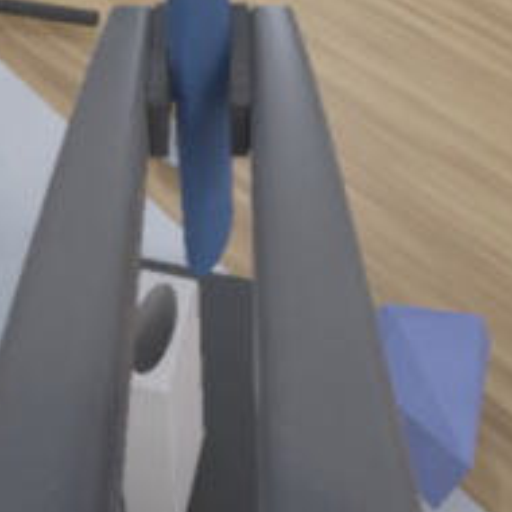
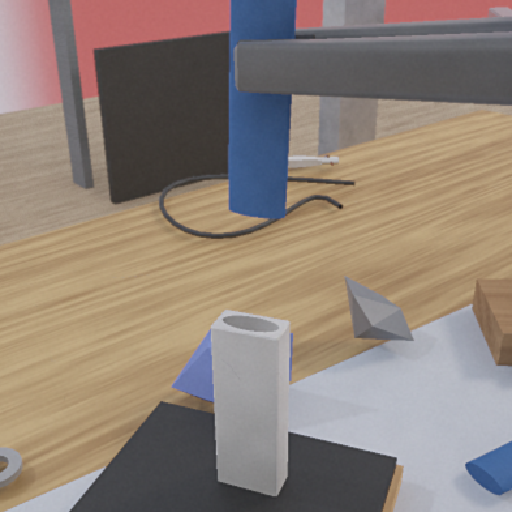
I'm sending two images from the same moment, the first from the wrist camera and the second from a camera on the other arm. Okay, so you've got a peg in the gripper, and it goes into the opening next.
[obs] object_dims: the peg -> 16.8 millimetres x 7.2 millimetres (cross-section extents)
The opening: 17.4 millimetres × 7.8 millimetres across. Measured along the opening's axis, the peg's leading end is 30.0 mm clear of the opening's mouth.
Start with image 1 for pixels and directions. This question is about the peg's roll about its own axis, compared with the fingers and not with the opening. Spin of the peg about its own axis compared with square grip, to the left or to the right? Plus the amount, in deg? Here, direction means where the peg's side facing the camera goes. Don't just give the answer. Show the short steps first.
Across its leading end, its midline runs from (187, 223) to (231, 231)
Square in the fingers, that would run from (186, 227) to (231, 227)
So it's rolled about 11° to the left
So: Left, 11°
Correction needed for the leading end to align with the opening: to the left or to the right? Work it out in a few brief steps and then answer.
Leading end at (209, 227), opening at (153, 326)
Gap along the axis ≈ 30.0 mm
Pushed straight in, it lands at (211, 329)
Its miss has a component of 58.3 px to the right
Scale that way ≈ 5.68 px/mm
Offset = 58.3 / 5.68 = 10.3 mm
So: Left
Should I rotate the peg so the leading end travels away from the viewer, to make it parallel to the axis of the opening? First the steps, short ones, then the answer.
Leading end at (209, 227)
30 mm back along its center line: (203, 106)
If it were straight, that would be at (206, 99)
The difference has a component of 6.2 px toward the viewer
At about 5.53 px/mm, that's 6.2 / 5.53 = 1.1 mm
Its top leans asin(1.1 / 30) = 2° that way, so its leading end points away from the viewer
So: No
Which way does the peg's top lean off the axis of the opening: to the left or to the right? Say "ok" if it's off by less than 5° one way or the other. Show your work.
Leading end at (209, 227)
30 mm back along its center line: (203, 106)
If it were straight, that would be at (206, 99)
The difference has a component of 3.1 px to the left
At about 7.1 px/mm, that's 3.1 / 7.1 = 0.4 mm
Its top leans asin(0.4 / 30) = 1° that way, so its leading end points to the right
So: ok
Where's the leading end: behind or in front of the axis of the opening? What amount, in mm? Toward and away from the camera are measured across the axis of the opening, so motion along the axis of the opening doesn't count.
In front, 1.4 mm
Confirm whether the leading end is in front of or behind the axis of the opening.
In front
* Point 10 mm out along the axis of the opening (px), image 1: (150, 295)
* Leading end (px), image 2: (256, 212)
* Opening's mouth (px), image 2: (250, 323)
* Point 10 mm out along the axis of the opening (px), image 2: (250, 292)
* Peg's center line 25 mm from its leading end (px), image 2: (259, 122)
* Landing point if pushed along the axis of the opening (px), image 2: (257, 306)
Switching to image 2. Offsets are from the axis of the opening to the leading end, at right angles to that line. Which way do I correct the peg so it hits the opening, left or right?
left
